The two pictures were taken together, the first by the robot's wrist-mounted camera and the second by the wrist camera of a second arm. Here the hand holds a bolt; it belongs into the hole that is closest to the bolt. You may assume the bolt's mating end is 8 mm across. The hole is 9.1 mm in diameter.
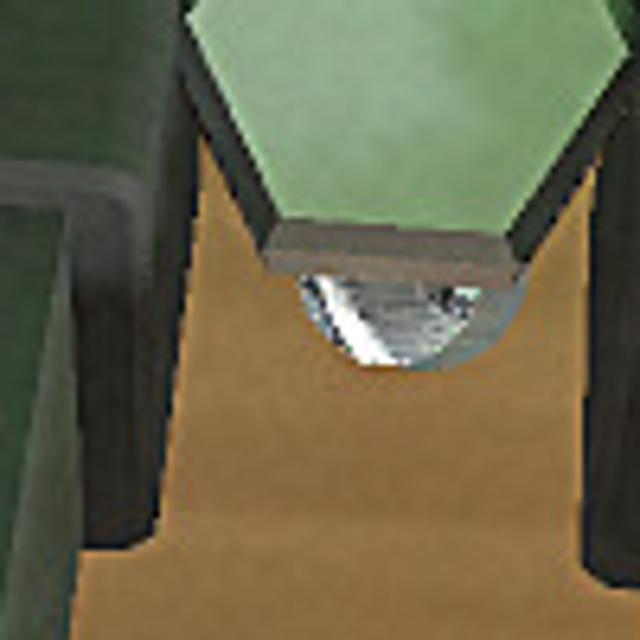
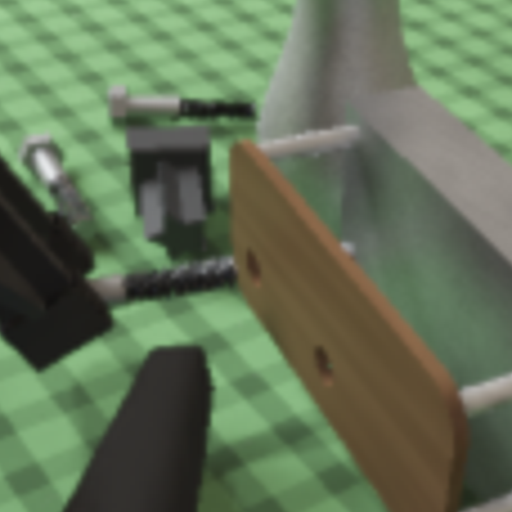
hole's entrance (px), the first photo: (426, 268)
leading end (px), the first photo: (389, 274)
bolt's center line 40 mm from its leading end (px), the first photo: (403, 99)
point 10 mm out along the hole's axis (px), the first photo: (403, 233)
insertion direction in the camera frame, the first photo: [0.09, 0.25, 0.96]
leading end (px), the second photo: (234, 272)
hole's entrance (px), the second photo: (253, 268)
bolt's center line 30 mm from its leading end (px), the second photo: (104, 293)
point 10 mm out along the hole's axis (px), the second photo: (213, 278)
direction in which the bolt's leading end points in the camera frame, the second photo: [0.92, -0.20, 0.34]
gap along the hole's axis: 5 mm
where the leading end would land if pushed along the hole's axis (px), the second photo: (255, 267)
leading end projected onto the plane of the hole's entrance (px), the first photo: (402, 292)

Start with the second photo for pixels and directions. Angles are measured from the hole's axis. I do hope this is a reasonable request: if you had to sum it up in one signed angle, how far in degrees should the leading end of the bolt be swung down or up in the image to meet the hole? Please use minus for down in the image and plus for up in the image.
+4°

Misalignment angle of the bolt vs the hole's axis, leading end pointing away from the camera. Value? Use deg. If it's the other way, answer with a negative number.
-5

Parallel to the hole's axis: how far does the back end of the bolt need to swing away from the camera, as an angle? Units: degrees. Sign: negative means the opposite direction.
-5

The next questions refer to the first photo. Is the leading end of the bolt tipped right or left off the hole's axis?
left

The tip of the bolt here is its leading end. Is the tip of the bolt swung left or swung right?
It's swung left.
